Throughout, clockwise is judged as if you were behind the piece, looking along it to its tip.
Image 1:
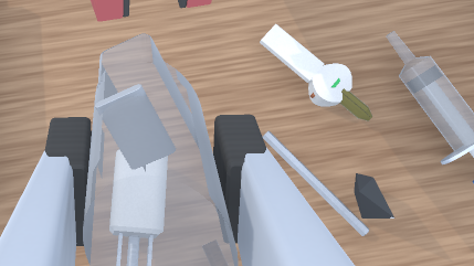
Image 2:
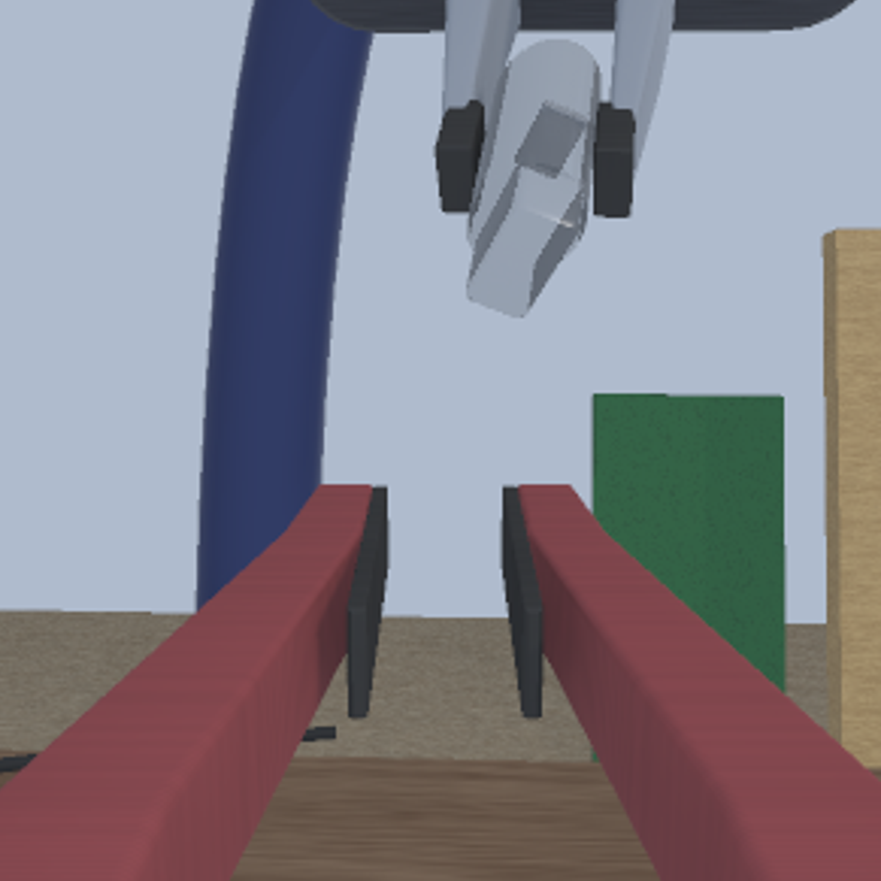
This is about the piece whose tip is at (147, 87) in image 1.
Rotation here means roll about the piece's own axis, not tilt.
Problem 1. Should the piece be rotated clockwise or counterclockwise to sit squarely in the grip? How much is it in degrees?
Clockwise, 26°
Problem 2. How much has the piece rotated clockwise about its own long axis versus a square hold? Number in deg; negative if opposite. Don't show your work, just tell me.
-26
